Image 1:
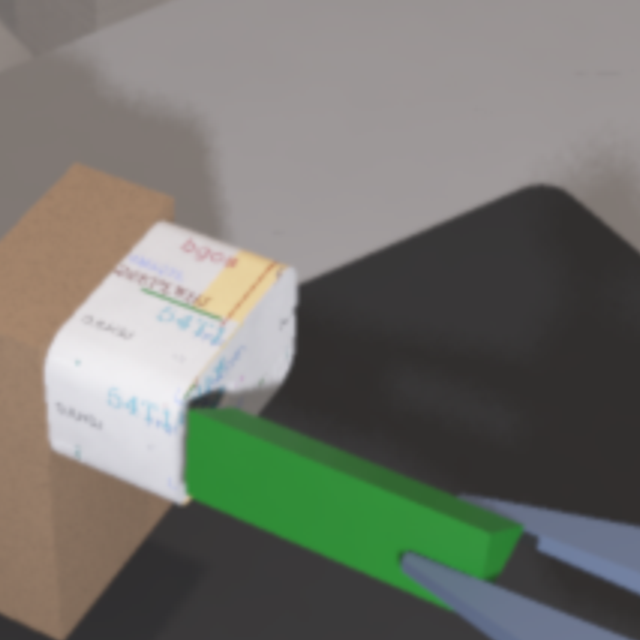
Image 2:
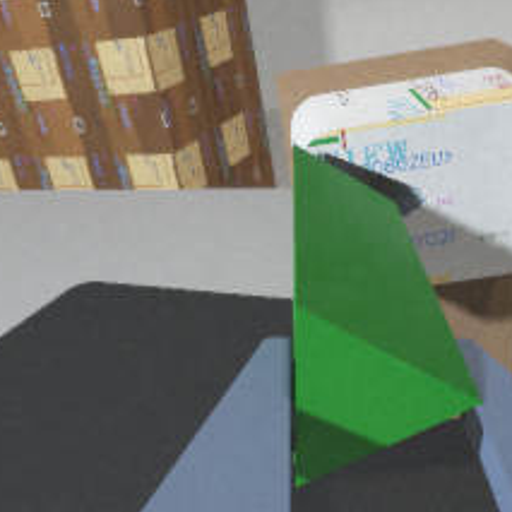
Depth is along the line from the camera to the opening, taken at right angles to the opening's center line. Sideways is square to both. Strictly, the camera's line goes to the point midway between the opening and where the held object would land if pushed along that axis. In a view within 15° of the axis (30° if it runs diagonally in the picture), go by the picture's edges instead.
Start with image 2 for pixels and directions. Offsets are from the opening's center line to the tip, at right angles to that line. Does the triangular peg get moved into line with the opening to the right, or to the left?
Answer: right

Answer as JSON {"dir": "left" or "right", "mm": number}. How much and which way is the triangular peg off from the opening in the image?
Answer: {"dir": "left", "mm": 10.0}

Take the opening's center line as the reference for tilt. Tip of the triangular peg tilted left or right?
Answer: Right

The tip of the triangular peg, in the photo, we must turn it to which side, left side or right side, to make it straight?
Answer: left

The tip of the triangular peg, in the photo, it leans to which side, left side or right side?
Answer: right

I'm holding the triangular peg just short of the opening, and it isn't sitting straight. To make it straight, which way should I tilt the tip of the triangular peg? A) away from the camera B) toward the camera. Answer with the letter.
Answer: B

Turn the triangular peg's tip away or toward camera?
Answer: toward

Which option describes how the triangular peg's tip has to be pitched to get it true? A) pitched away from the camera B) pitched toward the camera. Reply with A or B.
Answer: B

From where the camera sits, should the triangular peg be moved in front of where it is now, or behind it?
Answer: behind

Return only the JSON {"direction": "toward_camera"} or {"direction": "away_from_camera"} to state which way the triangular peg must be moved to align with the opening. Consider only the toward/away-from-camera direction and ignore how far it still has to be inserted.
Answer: {"direction": "away_from_camera"}

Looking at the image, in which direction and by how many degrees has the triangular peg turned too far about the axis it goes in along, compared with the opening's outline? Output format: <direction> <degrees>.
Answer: clockwise 8.5
